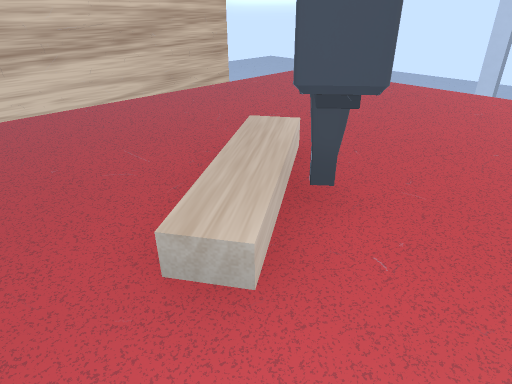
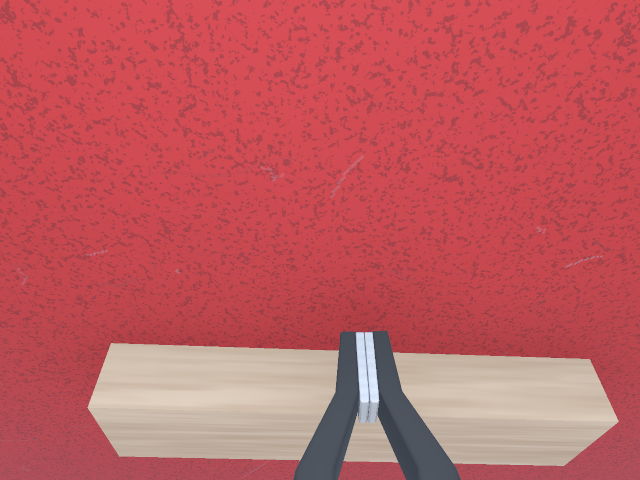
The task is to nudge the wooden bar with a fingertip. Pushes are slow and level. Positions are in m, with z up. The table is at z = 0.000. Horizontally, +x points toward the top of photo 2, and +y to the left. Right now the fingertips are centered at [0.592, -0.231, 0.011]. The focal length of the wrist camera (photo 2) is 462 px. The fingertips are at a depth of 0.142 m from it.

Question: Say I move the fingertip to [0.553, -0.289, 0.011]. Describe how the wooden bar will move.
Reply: It slides, and turns clockwise by about 10° (seen from above).
